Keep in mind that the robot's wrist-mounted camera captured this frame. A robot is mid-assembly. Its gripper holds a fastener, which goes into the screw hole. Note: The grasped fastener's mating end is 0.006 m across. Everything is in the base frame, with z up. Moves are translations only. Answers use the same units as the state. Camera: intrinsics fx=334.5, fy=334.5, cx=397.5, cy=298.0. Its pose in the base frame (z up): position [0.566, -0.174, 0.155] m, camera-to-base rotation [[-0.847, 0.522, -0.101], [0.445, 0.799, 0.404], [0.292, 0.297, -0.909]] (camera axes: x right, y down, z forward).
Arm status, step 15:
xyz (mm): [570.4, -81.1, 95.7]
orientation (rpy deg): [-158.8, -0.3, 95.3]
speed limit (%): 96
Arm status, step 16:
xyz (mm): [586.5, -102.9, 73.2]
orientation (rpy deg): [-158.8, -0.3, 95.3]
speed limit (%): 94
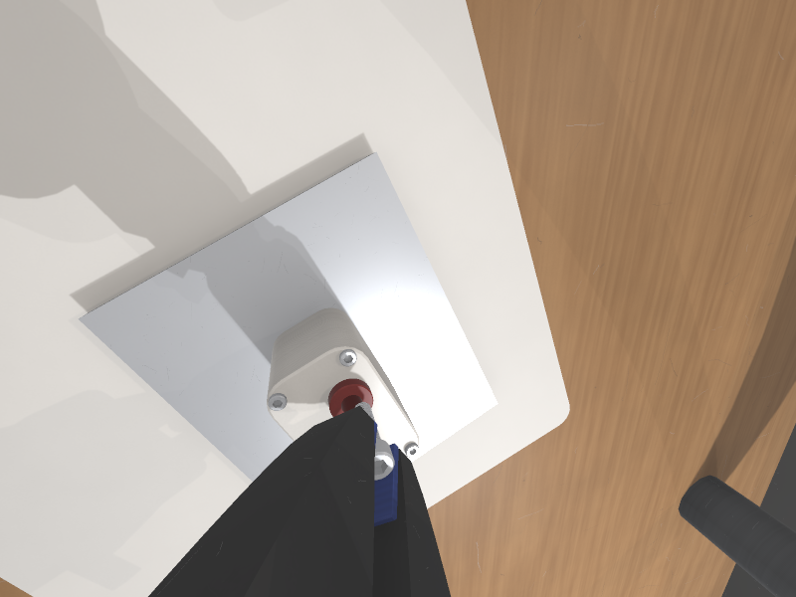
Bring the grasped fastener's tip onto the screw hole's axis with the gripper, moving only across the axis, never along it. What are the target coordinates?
[589.0, -104.8, 73.2]
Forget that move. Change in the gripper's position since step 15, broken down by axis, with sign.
[16.1, -21.8, -22.5]
